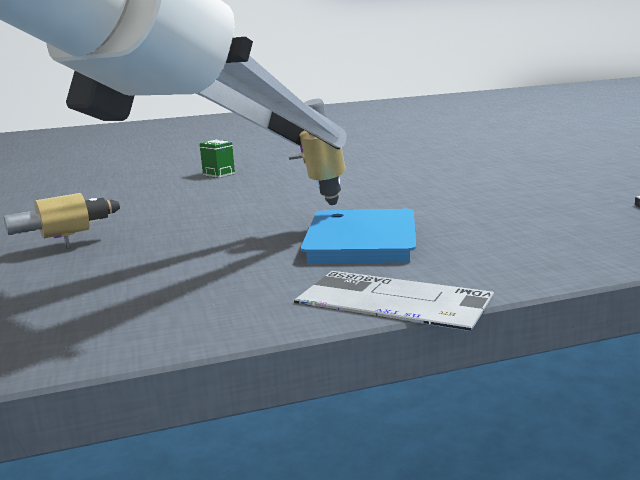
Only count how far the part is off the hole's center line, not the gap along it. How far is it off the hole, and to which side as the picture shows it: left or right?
2 mm to the left
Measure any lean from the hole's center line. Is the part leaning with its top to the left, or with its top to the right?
Top to the left
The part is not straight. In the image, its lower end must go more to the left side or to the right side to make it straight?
left
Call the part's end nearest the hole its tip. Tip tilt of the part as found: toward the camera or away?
As found, the tip is tilted 10° away from the camera.
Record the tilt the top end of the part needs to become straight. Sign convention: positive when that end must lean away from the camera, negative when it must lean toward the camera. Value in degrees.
10°
